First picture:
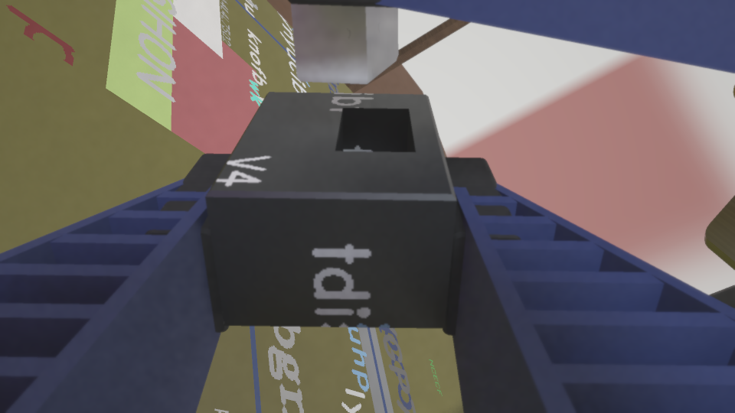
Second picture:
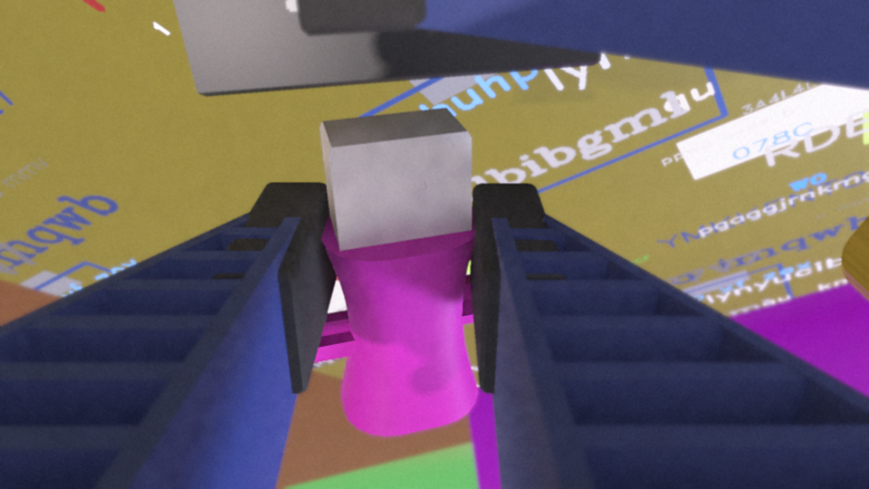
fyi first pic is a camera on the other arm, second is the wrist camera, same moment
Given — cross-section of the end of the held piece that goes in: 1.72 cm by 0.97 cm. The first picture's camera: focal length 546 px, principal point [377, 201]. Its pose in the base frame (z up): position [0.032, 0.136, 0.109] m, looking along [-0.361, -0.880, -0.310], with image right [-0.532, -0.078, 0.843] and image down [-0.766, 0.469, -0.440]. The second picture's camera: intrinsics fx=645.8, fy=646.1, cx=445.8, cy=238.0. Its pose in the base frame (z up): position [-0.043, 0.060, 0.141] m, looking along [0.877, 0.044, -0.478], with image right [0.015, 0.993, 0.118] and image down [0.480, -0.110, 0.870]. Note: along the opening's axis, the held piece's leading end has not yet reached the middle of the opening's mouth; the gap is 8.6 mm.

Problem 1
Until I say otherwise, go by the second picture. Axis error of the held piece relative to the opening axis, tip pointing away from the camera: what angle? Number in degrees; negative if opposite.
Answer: -2
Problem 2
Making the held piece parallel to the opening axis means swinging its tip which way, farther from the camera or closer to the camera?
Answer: Farther
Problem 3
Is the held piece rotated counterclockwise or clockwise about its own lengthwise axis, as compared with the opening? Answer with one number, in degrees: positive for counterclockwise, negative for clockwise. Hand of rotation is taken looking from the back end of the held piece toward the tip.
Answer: -15
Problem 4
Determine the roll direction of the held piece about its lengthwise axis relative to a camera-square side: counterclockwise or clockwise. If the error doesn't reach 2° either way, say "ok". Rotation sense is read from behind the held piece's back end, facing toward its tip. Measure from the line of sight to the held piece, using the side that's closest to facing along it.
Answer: Clockwise
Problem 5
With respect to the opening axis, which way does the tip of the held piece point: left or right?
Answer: Right
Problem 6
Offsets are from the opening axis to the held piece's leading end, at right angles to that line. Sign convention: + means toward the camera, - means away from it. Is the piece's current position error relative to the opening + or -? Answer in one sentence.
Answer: The error is -.
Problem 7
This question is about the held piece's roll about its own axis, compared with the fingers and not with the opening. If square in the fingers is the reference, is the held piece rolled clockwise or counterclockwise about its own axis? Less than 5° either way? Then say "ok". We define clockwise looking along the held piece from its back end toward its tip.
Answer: Clockwise
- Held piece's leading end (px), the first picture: [351, 70]
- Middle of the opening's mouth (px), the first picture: [375, 127]
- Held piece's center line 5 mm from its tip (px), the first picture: [350, 34]
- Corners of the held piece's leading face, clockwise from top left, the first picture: [300, 81], [339, 59], [396, 60], [366, 84]
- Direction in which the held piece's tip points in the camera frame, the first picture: [0.02, 0.91, 0.42]
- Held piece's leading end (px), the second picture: [393, 126]
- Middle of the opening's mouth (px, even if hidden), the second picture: [384, 62]
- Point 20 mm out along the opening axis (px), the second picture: [403, 221]
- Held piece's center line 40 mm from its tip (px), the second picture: [408, 372]
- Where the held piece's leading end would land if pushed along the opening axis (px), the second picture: [384, 55]
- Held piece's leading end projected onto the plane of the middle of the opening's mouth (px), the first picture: [352, 126]
